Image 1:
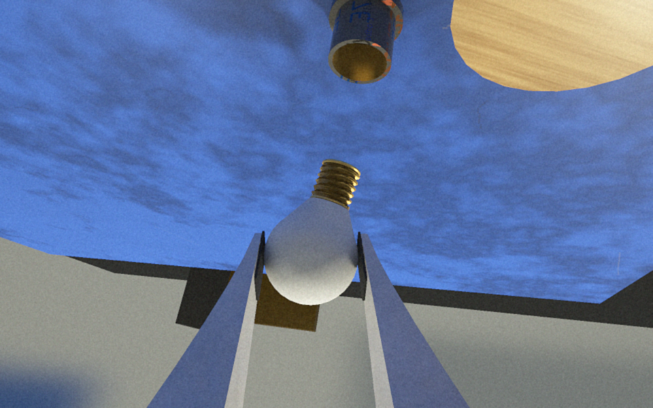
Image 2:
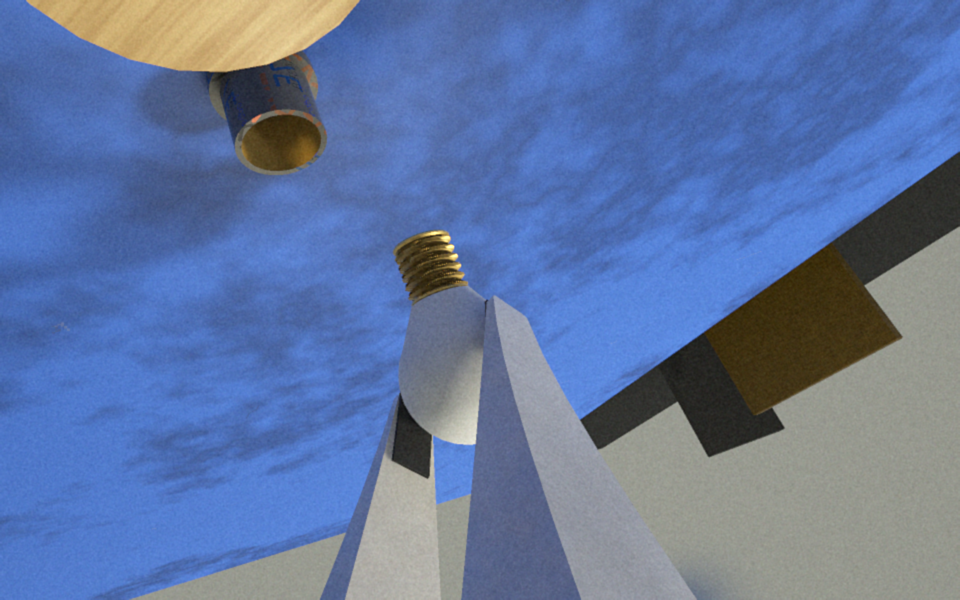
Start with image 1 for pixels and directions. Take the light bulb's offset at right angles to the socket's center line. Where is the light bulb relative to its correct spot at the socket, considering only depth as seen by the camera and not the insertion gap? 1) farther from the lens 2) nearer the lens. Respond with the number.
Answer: 1
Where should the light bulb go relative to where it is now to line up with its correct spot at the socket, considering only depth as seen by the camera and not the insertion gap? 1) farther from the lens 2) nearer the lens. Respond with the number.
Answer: 2
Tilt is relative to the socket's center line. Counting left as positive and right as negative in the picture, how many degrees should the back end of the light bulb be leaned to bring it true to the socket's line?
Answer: -10°
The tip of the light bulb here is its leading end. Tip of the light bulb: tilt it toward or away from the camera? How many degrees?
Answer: Away, 10°
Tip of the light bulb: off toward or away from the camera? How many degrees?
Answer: Toward, 10°
